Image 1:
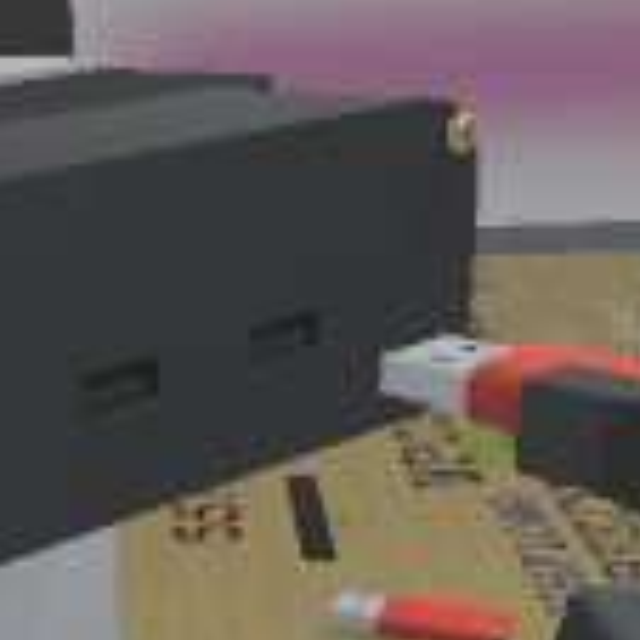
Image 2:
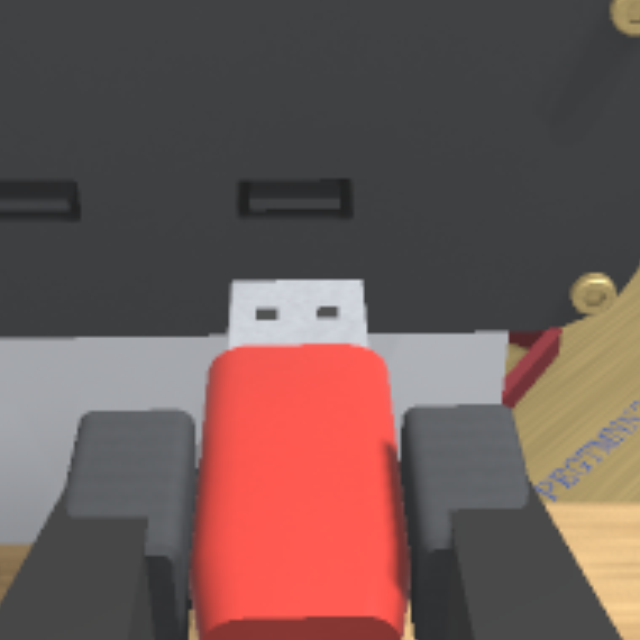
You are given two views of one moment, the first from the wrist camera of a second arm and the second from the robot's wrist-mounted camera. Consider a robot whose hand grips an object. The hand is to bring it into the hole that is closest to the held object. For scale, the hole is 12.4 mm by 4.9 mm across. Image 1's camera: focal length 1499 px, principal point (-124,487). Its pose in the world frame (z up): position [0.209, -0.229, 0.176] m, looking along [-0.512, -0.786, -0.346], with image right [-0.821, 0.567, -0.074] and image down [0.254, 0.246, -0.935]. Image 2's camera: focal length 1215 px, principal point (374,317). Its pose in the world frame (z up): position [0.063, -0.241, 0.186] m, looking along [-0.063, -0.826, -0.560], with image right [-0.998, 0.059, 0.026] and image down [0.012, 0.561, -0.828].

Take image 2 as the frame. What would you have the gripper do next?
It's lined up and straight, so guide it straight in.
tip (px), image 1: (412,363)
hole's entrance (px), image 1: (285,336)
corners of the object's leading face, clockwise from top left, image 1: (380,355), (445,334), (443,370), (378,392)
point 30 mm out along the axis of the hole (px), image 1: (494,380)
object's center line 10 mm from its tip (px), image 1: (487,379)
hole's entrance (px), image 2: (295,200)
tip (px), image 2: (297,299)
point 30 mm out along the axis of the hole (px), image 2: (296,369)
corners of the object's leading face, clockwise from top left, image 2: (231,279), (362,278), (361,318), (233,320)
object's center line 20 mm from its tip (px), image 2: (299,438)
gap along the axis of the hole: 19 mm
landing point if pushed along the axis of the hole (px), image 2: (296,200)
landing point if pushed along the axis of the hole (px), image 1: (286,336)
